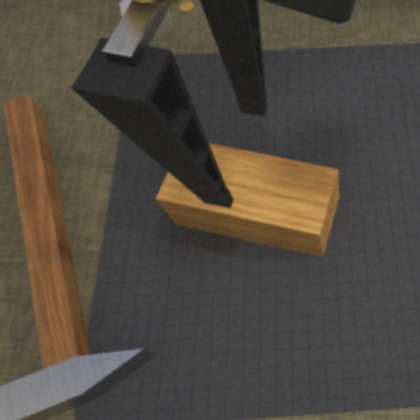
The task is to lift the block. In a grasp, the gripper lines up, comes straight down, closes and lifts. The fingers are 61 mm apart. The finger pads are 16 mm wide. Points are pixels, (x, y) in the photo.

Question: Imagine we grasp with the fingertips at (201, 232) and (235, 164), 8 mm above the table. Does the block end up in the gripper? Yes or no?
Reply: Yes
